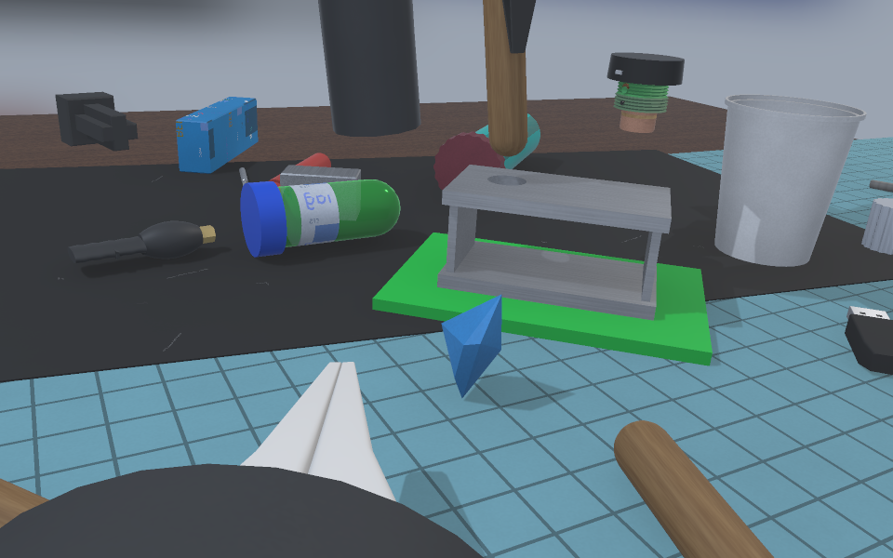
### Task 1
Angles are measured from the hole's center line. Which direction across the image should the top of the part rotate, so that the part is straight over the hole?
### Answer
Right
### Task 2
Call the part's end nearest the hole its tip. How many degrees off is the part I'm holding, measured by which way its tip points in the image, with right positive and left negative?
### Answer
7°
